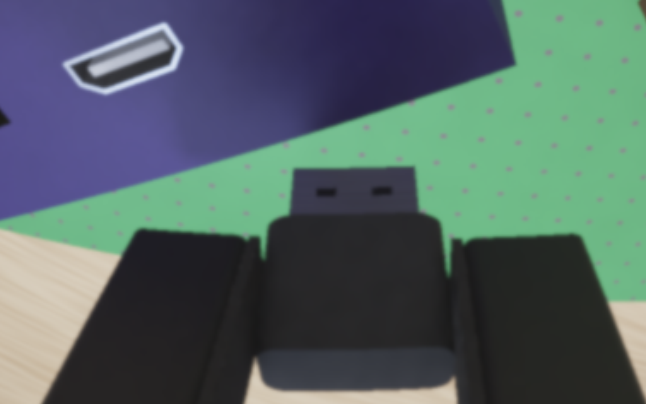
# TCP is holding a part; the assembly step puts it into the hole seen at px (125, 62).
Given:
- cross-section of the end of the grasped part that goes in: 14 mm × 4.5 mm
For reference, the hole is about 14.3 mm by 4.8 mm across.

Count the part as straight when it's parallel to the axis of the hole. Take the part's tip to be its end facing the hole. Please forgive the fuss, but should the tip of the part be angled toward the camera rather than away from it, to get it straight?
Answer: Yes

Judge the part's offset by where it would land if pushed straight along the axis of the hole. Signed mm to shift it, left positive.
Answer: 29 mm

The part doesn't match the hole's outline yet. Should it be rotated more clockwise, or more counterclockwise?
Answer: It should be rotated more counterclockwise.

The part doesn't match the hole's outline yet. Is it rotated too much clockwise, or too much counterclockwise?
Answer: It's rotated too much clockwise.

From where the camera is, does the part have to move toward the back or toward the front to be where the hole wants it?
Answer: front

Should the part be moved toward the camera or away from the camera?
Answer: toward the camera

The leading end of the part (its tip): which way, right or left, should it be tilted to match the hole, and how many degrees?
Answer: Right, 2°

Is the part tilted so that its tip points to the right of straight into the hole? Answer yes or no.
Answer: no
